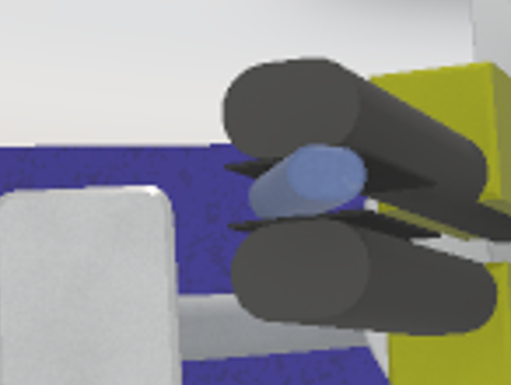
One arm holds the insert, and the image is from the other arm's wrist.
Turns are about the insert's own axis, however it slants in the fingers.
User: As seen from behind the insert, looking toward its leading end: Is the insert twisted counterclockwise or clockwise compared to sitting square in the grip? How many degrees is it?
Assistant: counterclockwise, 6°

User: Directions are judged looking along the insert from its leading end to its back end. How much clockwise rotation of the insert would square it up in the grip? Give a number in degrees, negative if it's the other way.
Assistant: -6
